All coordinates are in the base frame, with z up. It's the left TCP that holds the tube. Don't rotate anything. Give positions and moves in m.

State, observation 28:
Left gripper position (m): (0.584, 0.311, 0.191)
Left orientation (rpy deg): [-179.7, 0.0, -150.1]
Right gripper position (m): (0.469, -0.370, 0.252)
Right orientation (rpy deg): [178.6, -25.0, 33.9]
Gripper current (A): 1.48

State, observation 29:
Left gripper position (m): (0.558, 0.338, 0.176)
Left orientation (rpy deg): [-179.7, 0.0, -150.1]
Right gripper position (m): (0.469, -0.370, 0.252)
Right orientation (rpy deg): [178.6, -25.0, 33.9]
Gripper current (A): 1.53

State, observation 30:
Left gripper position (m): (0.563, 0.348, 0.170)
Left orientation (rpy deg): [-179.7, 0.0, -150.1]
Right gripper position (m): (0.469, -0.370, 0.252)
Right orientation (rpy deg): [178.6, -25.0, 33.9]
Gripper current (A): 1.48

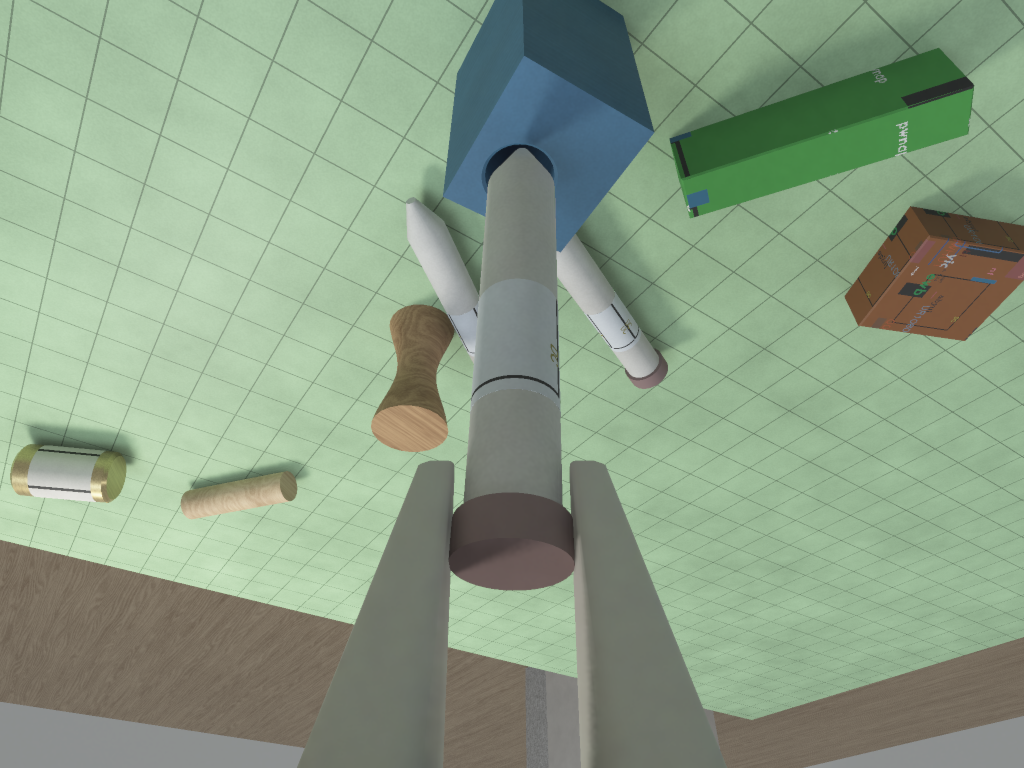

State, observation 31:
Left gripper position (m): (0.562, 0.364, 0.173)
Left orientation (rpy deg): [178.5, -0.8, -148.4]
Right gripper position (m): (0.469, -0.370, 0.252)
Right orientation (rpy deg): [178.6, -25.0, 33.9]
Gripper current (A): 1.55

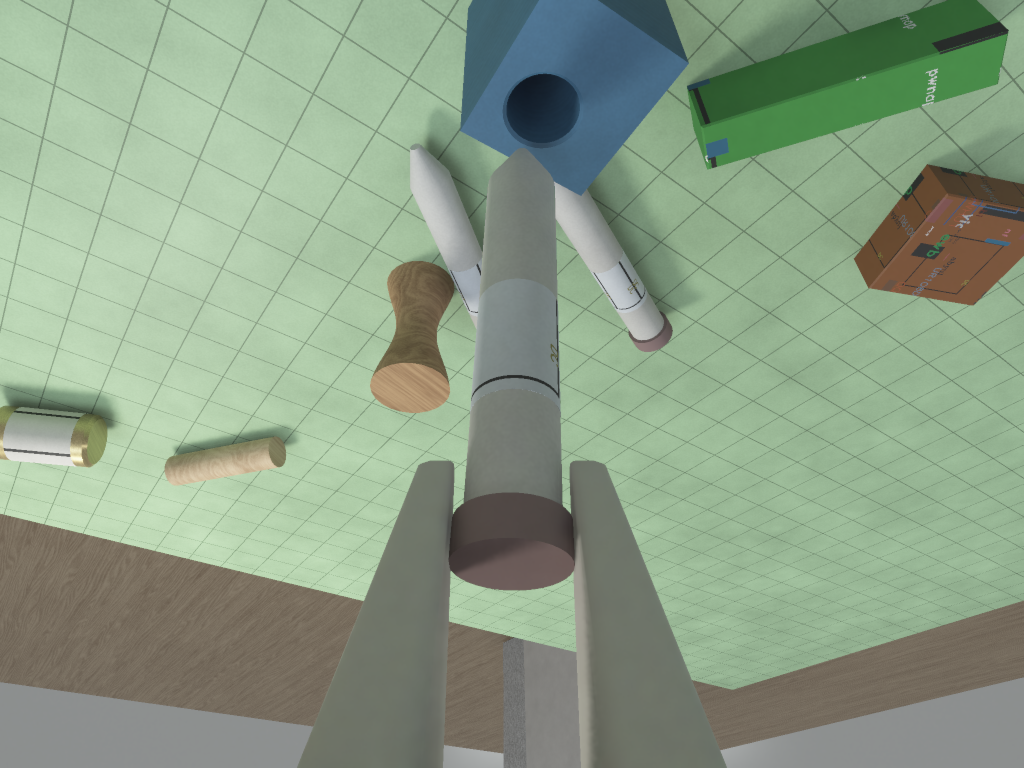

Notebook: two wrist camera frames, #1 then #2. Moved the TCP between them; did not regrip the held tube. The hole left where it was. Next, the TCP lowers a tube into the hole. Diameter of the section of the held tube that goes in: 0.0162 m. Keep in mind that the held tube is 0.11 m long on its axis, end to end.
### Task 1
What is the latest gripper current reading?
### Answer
1.55 A
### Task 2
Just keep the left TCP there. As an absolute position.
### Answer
(0.562, 0.364, 0.173)
